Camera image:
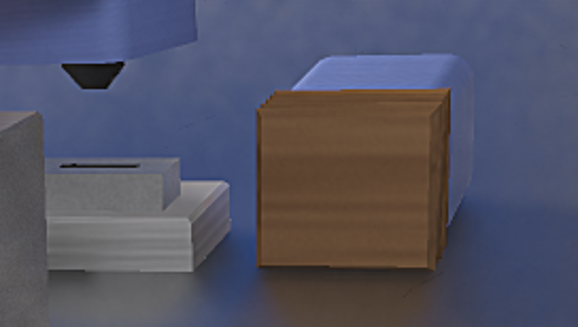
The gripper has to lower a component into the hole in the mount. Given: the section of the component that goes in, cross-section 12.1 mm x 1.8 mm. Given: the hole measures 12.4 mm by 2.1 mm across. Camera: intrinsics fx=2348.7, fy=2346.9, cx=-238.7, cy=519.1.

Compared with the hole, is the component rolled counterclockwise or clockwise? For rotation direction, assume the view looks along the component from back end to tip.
Clockwise

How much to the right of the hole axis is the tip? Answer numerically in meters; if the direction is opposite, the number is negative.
-0.0005
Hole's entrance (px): (99, 165)
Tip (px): (94, 88)
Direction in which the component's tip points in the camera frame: [0.12, 0.95, 0.30]
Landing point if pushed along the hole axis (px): (96, 166)
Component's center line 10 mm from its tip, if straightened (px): (93, 26)
